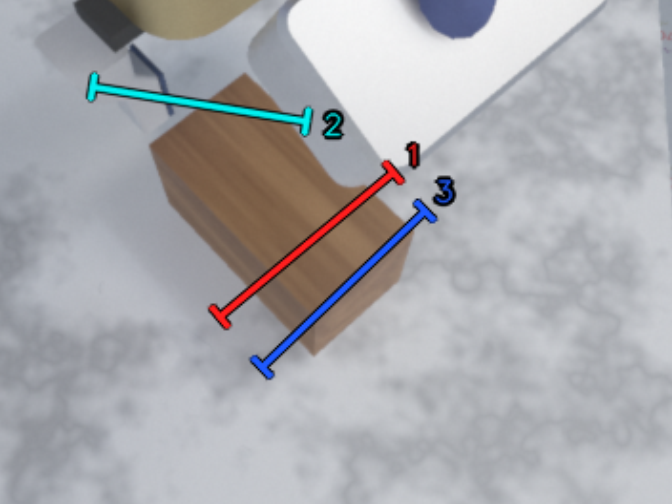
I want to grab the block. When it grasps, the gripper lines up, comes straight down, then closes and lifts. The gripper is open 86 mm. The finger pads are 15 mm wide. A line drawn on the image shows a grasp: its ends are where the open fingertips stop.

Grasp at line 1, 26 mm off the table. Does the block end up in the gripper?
Yes.
